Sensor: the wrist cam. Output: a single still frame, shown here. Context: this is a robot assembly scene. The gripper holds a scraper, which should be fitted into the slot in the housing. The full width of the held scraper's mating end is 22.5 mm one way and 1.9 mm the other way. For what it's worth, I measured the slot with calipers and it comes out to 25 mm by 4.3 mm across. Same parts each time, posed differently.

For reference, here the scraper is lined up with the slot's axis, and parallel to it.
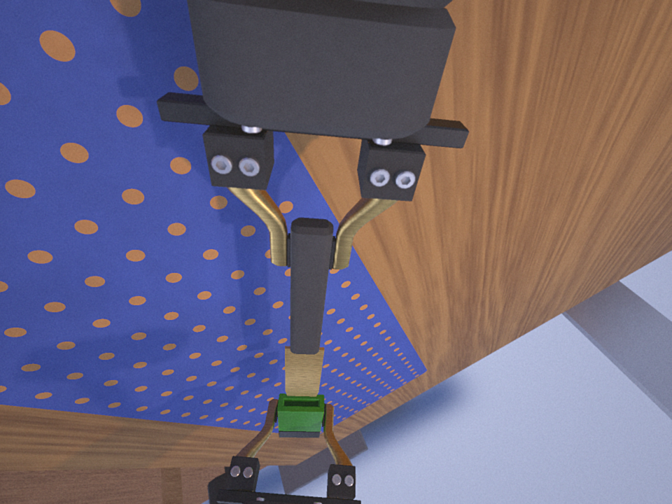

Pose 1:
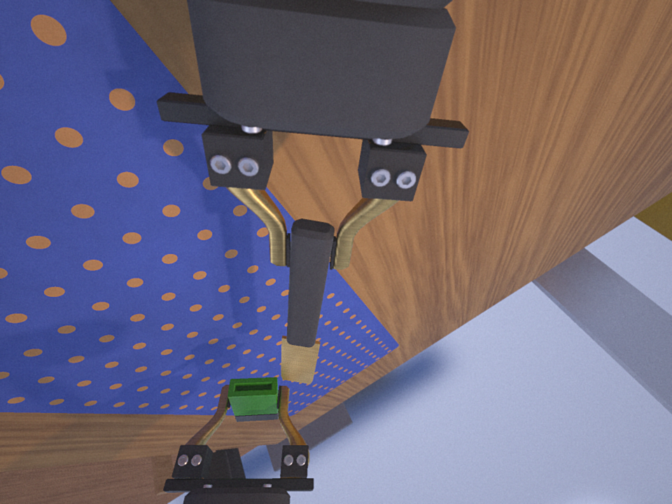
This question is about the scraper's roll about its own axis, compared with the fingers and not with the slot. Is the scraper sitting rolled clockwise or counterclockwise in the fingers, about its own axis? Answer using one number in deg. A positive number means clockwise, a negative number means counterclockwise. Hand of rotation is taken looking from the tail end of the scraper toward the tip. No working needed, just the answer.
7

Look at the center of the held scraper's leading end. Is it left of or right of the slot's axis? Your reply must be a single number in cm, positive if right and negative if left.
3.04

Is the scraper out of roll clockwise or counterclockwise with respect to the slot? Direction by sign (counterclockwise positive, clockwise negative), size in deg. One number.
-11
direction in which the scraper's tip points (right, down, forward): [-0.13, 0.69, 0.71]
